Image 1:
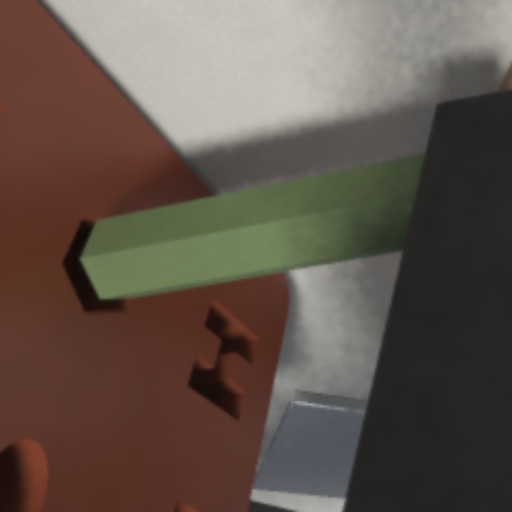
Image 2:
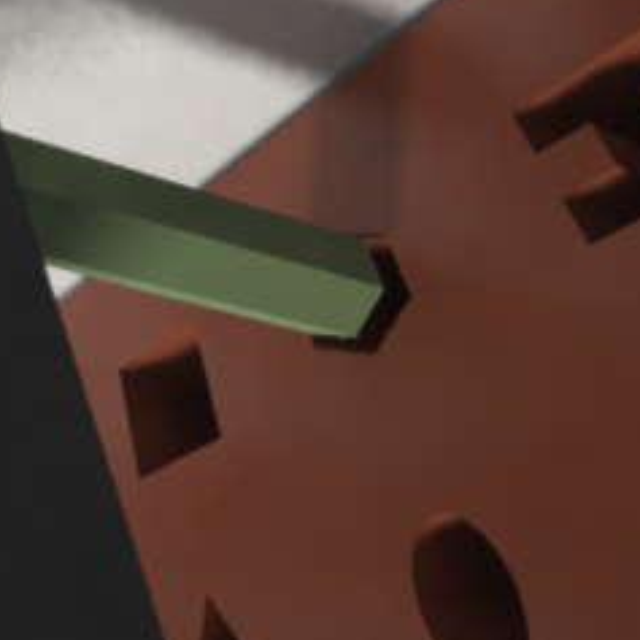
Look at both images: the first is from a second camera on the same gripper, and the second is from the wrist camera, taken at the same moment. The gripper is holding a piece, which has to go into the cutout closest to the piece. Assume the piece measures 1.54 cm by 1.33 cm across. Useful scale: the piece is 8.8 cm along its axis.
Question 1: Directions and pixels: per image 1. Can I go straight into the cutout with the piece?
Yes. It's lined up and straight, so slide it straight in.
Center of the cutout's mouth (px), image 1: (106, 264)
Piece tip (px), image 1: (115, 259)
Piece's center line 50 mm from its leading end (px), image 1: (382, 209)
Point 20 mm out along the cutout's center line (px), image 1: (208, 248)
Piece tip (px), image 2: (336, 286)
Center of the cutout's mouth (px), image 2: (350, 292)
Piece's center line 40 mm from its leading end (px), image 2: (95, 219)
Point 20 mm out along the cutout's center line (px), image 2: (240, 257)
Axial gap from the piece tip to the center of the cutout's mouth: 2.0 mm
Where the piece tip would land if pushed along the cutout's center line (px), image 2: (347, 290)
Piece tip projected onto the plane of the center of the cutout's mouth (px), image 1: (105, 261)
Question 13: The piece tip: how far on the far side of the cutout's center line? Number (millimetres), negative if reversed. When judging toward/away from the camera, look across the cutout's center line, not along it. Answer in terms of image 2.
+0.6
